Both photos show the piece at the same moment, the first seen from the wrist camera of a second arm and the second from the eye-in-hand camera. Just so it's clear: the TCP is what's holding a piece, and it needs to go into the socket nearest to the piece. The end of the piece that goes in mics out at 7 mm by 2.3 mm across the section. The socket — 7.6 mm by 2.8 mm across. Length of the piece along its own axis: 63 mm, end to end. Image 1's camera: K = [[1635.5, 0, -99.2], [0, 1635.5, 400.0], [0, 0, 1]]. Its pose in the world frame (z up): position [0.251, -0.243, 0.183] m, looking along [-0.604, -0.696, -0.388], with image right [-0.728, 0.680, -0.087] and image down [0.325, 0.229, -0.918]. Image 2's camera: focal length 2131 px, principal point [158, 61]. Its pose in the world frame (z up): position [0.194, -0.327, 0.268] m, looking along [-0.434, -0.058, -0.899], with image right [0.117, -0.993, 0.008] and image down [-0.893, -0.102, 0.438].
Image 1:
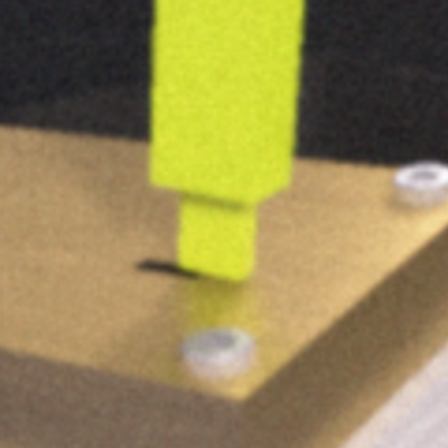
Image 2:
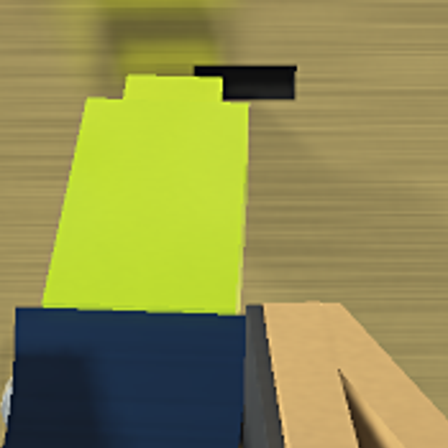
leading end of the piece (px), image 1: [215, 270]
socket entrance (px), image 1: [170, 268]
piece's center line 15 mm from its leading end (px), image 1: [222, 124]
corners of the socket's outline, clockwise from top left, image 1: [131, 268], [145, 258], [209, 268], [195, 279]
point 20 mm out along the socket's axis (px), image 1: [154, 78]
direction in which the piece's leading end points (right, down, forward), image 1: [0.04, 0.90, 0.44]
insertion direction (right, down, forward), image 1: [0.15, 0.88, 0.45]
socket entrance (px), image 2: [244, 83]
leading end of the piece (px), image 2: [175, 89]
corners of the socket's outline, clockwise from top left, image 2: [193, 65], [296, 65], [295, 101], [193, 100]
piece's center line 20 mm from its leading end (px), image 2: [156, 225]
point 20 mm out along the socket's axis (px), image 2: [258, 194]
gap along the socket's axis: 0.5 mm
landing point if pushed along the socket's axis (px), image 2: [175, 87]
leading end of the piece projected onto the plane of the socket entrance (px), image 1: [215, 274]
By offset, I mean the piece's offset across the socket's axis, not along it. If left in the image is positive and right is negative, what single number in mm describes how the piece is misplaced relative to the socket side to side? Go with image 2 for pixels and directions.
+5.1 mm
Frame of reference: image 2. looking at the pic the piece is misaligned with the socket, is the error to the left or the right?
to the left
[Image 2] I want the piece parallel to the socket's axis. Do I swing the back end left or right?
right
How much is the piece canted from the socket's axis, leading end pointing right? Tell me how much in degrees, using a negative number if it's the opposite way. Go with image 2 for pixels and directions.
5
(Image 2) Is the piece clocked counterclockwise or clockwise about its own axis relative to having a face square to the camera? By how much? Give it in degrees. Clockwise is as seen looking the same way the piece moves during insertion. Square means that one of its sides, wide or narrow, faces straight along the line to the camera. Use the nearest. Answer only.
counterclockwise, 7 degrees
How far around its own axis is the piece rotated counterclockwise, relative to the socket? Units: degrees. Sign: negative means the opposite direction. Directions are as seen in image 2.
0
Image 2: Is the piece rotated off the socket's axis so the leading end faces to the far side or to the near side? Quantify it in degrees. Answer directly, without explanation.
near side, 5 degrees
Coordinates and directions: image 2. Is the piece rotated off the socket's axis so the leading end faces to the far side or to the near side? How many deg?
near side, 5 degrees
